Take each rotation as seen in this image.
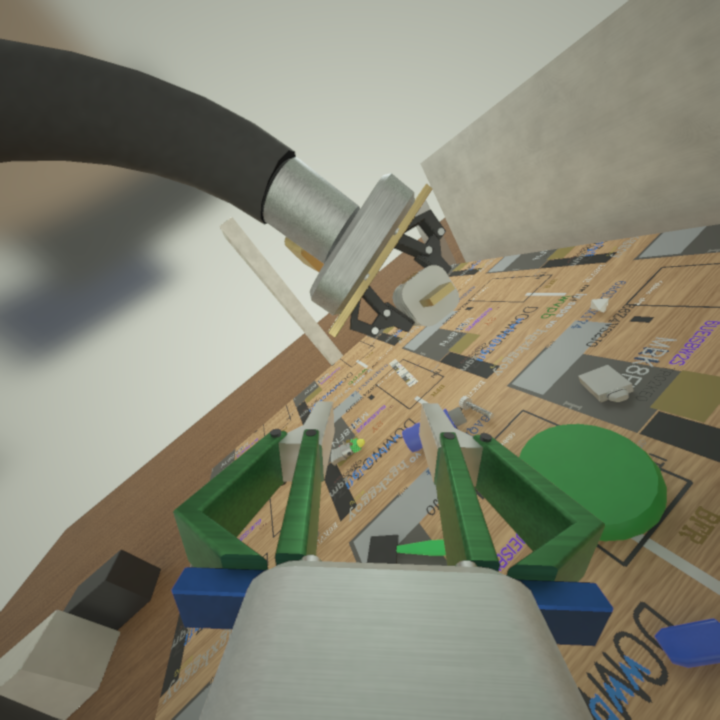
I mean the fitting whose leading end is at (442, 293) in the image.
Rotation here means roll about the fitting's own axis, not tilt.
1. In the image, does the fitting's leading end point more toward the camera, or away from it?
toward

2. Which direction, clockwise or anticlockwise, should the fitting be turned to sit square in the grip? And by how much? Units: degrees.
18 degrees anticlockwise
